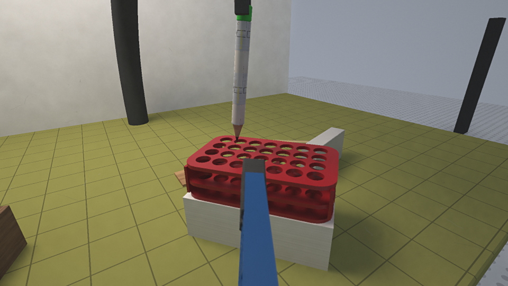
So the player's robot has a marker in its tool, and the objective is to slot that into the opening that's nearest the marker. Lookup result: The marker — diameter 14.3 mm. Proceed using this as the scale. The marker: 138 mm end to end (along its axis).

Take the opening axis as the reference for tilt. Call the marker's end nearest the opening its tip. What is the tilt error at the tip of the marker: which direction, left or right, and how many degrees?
Left, 5°
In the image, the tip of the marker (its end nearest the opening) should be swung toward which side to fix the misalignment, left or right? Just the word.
right
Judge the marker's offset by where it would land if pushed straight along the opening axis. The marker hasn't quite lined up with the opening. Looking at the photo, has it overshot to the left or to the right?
It has overshot to the right.
